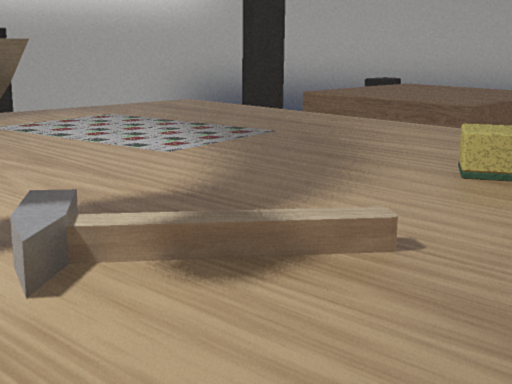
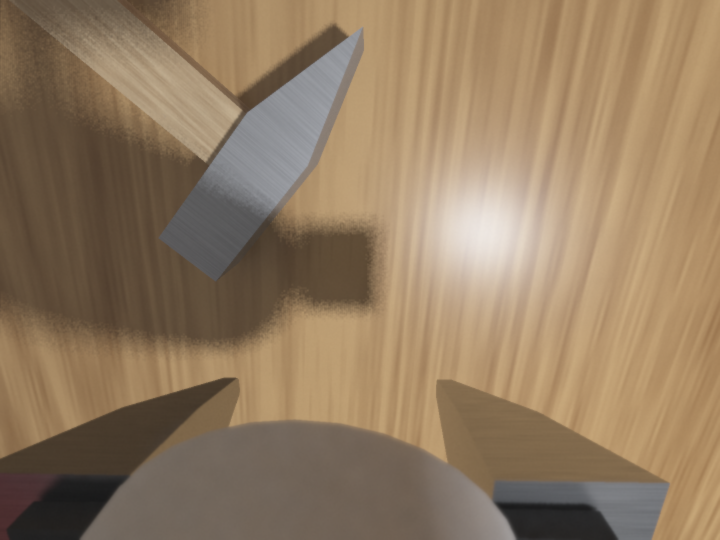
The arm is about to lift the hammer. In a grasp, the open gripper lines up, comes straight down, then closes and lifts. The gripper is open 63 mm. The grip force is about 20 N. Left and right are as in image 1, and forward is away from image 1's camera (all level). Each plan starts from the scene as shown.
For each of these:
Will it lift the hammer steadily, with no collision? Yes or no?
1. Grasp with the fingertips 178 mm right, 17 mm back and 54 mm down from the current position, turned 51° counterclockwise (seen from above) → No
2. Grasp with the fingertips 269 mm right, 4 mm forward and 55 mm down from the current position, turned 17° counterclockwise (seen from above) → No
